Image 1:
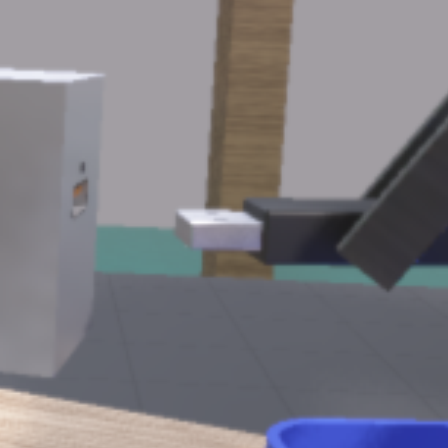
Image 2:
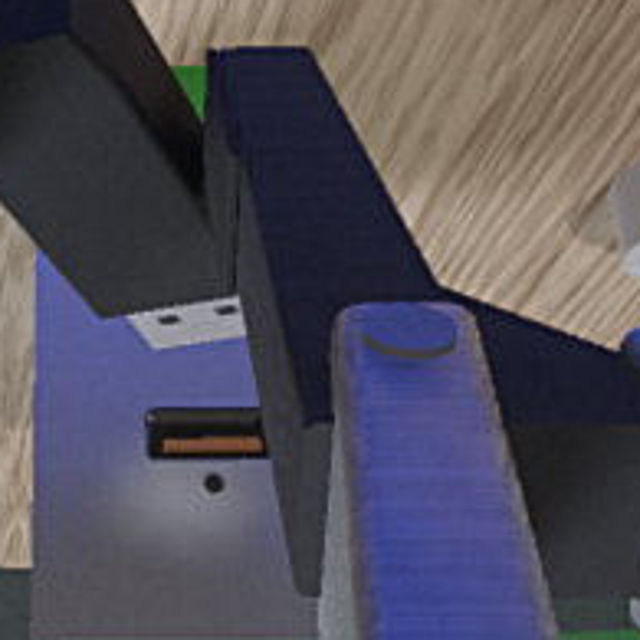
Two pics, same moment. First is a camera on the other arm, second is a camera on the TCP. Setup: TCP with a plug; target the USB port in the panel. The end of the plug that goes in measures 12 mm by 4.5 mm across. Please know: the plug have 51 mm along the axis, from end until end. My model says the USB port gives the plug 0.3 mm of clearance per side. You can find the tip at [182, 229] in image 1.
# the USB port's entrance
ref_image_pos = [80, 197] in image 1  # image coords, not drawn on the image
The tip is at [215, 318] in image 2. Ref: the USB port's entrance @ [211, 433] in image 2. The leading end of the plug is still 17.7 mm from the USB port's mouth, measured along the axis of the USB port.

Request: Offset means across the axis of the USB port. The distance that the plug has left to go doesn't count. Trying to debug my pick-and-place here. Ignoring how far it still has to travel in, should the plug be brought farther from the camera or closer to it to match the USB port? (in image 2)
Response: Closer
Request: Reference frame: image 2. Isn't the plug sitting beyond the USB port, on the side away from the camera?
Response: Yes
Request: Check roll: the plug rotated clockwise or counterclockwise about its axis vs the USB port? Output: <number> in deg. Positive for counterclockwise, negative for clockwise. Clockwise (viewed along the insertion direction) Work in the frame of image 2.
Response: 0
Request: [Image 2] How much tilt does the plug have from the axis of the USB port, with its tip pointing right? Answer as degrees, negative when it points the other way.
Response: 18
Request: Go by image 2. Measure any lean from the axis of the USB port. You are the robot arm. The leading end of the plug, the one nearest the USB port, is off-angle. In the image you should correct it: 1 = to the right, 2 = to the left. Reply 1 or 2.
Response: 2
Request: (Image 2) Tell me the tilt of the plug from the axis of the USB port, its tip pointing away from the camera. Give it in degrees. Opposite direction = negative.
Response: 3
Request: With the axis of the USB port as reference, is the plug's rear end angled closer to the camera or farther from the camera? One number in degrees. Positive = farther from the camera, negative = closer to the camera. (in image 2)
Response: -3
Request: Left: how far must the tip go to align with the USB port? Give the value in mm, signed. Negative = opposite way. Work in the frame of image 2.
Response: 0
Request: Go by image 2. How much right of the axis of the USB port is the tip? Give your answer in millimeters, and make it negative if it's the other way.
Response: 0
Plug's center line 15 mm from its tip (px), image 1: [269, 230]
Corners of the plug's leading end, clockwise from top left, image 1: [175, 210], [191, 222], [189, 249], [174, 235]
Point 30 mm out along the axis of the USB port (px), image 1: [258, 211]
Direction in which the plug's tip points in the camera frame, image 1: [-1.00, -0.02, -0.06]
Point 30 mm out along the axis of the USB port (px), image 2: [222, 296]
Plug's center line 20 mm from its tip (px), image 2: [144, 218]
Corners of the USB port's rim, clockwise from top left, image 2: [148, 411], [273, 409], [276, 456], [149, 458]
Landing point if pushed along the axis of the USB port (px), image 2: [210, 396]
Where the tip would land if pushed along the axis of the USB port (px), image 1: [79, 220]
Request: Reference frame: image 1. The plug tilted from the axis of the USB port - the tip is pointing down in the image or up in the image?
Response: Down
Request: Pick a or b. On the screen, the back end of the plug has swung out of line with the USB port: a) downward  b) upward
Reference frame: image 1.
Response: b
